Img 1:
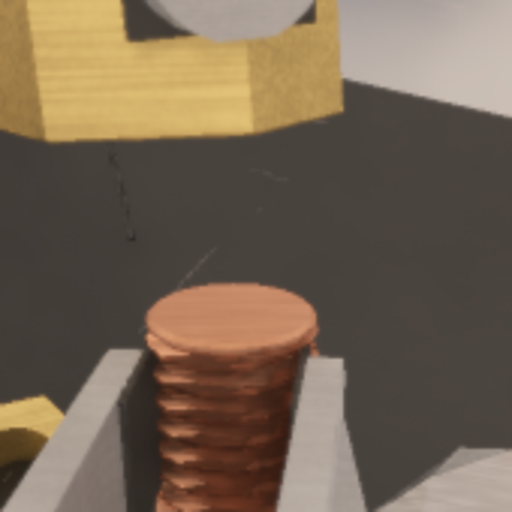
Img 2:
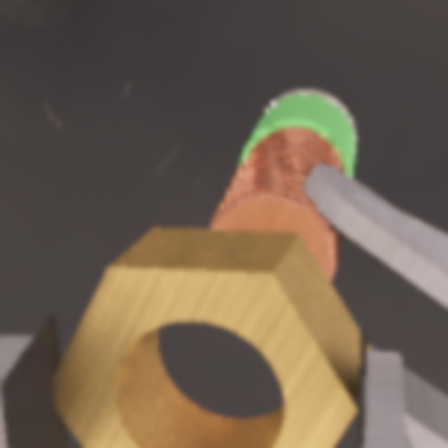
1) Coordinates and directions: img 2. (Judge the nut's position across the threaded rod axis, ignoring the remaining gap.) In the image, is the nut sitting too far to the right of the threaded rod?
No

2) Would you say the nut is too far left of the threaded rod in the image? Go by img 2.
Yes

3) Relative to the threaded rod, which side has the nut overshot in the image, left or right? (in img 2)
Left

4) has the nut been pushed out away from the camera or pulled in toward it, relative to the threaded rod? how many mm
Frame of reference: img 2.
pushed out away from the camera, 7.3 mm

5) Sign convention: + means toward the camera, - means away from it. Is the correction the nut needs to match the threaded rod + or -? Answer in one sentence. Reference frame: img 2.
The correction is +.

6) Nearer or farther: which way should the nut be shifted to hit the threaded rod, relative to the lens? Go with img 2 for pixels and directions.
Nearer

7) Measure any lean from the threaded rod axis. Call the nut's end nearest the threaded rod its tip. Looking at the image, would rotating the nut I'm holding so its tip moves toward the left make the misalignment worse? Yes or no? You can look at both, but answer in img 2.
No

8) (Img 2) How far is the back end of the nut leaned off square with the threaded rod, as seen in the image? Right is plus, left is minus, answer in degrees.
-6°

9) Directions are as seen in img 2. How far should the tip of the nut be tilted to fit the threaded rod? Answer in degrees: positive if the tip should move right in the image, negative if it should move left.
-6°
